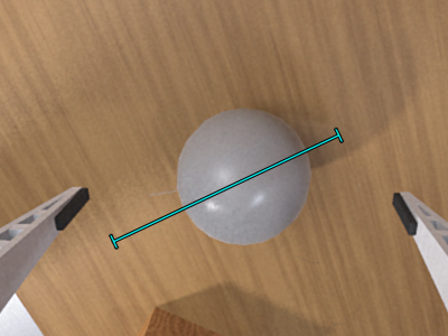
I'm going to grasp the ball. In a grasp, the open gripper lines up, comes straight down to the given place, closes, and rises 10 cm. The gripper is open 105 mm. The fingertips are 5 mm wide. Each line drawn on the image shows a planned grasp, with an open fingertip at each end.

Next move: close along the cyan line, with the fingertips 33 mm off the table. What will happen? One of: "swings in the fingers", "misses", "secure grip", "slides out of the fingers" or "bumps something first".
secure grip
